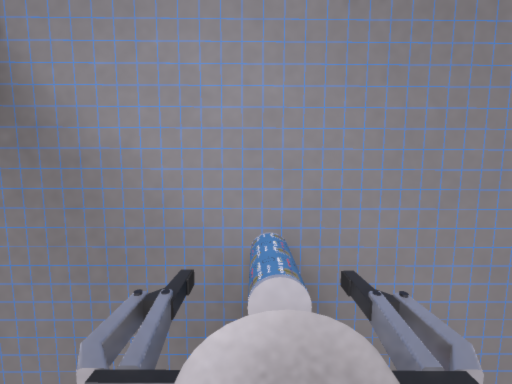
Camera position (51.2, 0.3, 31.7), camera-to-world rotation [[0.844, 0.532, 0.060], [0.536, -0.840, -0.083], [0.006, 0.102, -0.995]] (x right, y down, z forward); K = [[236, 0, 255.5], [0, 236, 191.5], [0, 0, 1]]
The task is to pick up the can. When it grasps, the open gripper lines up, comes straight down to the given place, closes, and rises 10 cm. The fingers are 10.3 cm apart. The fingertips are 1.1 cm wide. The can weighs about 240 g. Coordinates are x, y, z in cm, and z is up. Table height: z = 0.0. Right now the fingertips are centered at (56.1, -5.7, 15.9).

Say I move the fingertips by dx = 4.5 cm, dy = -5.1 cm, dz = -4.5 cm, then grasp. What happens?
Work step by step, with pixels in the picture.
Open fingertips: (220, 324) and (331, 324)
Their height above the table: 11.4 cm
Way in: clear.
The fingers overlap it by 2.0 cm from their tips.
They meet a corner or a slope.
That's too steep for friction to hold.
Answer: It slips out as the fingers close.
